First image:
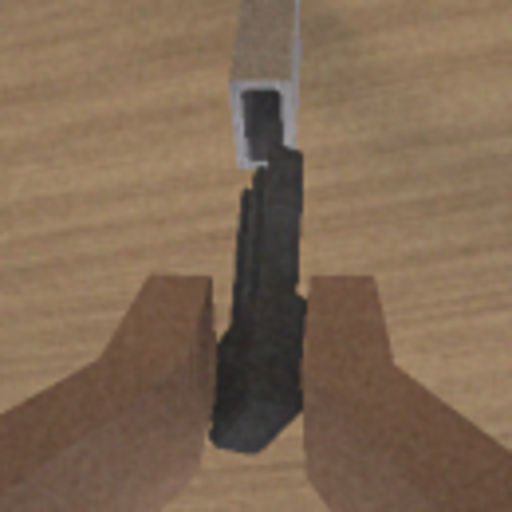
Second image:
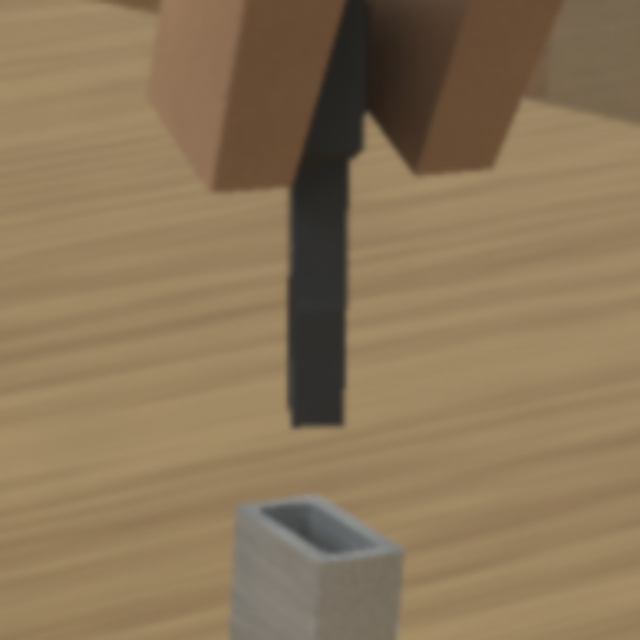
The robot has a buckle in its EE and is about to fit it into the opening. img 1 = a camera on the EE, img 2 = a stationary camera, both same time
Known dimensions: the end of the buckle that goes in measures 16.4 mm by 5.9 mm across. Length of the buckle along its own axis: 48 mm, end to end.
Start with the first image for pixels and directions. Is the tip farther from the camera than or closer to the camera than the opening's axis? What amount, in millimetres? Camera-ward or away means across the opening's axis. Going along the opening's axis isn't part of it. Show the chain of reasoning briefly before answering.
The first image: tip at (271,172), opening at (263,126)
The second image: tip at (314,415), opening at (318,527)
Let g be the gap along the axis, d the offset away from the first image's camera, and s the offset to the right in the first image
s ≈ 2.1 mm
In the first image it looks 7.7 mm out along the axis: 0.66 g + 0.75 d - 0.01 s = 7.7
In the second image it looks 12.6 mm out along the axis: 0.95 g + 0.3 d - 0.12 s = 12.6
Solving: g = 14.2 mm, d = -2.2 mm
=> closer, 2.2 mm
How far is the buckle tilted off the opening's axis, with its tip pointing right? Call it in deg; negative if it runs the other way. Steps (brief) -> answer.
Tip at (271,172)
30 mm back along its center line: (261,323)
If it were straight, that would be at (263,310)
The difference has a component of 0.2 px left
At about 6.59 px/mm, that's 0.2 / 6.59 = 0.0 mm
Its rear end leans asin(0.0 / 30) = 0° that way
=> 0
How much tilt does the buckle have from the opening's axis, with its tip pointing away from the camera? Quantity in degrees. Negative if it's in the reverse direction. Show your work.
If it were straight, the buckle would be seen about 44° from end-on
It's seen about 51° from end-on
Its rear end leans 51 - 44 = 7° farther from the camera, so its tip points closer to the camera
=> -7
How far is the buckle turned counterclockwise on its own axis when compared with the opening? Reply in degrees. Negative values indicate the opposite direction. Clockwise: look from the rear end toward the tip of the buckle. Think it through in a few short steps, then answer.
Across its tip, its midline runs from (255,167) to (287,177)
Matched to the opening, that would run from (254,172) to (289,172)
So it's rolled about 25° clockwise
=> -25
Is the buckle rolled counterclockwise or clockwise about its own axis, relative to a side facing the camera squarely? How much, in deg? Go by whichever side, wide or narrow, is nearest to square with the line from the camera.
clockwise, 19 degrees
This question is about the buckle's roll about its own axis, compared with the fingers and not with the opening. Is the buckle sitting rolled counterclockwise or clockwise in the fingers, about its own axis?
clockwise
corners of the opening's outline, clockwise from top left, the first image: (240,89), (280,88), (285,161), (247,162)
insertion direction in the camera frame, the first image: [-0.02, -0.67, 0.74]
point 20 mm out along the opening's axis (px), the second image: (328,360)
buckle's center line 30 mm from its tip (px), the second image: (319,146)
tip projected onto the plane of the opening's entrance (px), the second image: (307,535)
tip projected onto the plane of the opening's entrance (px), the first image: (275,118)
